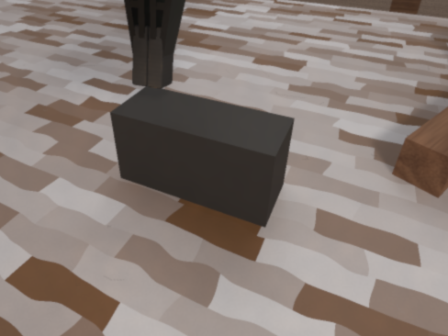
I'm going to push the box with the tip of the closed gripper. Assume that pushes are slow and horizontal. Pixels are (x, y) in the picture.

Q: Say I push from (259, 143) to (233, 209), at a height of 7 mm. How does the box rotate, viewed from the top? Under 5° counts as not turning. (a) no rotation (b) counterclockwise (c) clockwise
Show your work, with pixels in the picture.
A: In the picture, it goes mostly down.
The center of mass is at (201, 150). Projected to the push's height, it's at (201, 170).
The push's line passes right of the center of mass.
Pushing down, right of the center of mass, turns it clockwise.
Answer: c
